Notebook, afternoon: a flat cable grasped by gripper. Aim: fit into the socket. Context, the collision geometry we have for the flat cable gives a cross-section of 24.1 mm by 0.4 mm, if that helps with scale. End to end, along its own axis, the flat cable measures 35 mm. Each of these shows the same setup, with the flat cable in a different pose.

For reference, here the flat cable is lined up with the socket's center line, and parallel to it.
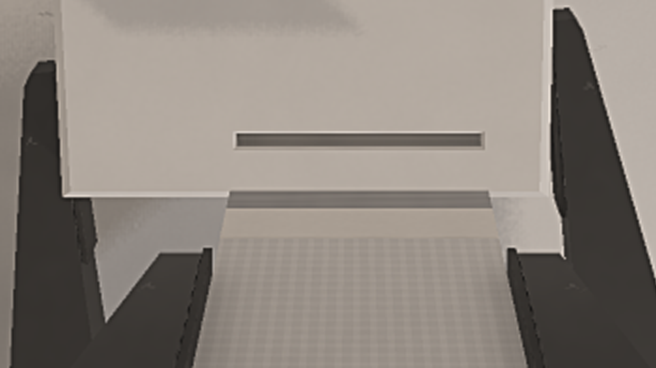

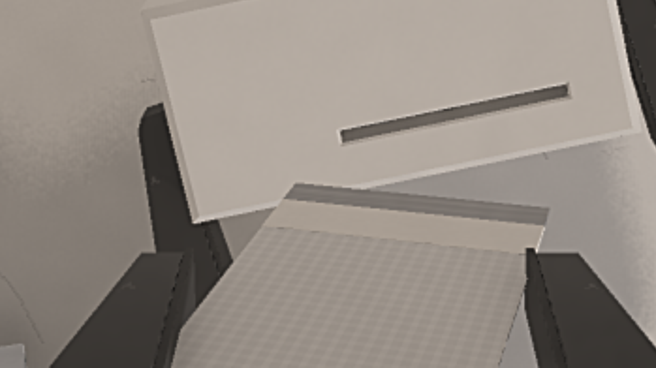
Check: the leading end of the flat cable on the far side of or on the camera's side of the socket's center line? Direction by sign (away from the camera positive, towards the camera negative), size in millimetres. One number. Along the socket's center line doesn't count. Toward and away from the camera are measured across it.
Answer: 0.0

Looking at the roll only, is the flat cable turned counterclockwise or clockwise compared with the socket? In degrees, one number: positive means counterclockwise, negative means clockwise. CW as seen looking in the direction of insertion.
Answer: -12

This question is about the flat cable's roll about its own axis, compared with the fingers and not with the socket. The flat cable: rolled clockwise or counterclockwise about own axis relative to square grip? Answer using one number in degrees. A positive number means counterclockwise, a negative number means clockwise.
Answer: 0
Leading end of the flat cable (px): (419, 197)
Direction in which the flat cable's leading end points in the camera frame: [0.27, -0.19, 0.94]

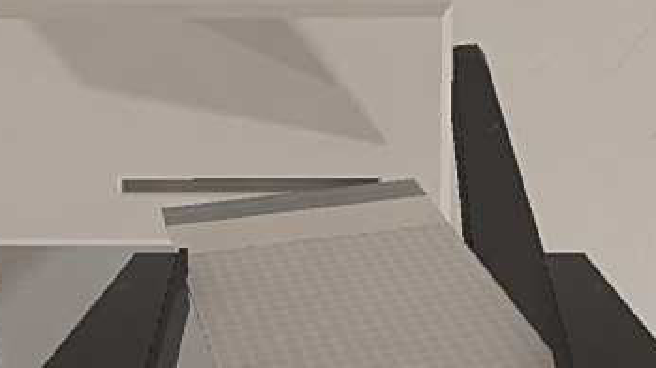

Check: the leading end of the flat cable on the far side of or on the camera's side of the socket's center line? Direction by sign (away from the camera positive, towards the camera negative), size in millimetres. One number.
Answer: -2.5

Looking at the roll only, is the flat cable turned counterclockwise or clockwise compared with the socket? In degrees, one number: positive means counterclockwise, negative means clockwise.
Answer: 0

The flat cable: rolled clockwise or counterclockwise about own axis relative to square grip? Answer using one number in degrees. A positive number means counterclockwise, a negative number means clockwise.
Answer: 0
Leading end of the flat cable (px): (290, 194)
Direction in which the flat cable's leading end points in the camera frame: [-0.25, -0.20, 0.95]

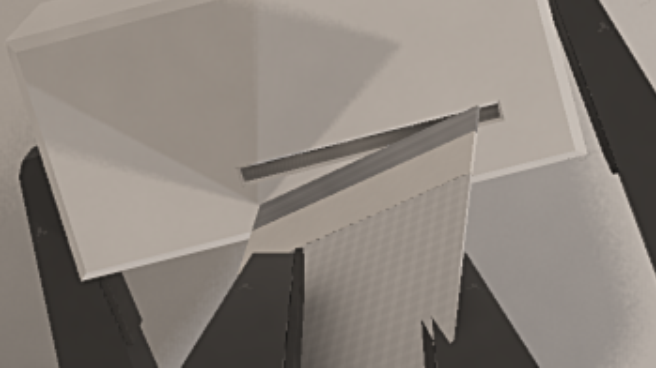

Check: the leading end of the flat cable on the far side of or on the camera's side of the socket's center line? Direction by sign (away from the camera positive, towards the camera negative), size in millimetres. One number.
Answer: +0.2

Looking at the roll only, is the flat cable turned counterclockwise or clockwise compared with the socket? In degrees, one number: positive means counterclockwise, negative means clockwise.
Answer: +17

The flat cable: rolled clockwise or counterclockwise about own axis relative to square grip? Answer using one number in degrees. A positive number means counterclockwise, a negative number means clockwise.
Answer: +33
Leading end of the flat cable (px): (366, 157)
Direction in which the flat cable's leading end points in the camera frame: [0.15, -0.43, 0.89]

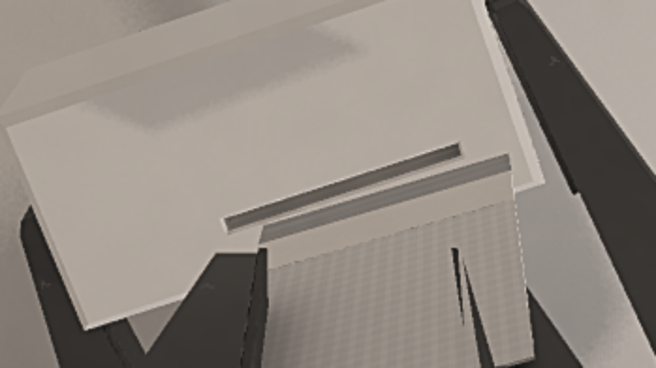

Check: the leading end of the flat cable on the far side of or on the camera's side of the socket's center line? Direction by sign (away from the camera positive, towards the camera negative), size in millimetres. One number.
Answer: -4.3

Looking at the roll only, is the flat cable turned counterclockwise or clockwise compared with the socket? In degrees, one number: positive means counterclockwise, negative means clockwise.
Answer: 0

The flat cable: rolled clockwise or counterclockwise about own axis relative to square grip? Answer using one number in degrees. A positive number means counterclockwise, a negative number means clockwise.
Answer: +19
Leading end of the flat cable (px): (385, 191)
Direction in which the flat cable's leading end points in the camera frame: [0.07, -0.21, 0.97]
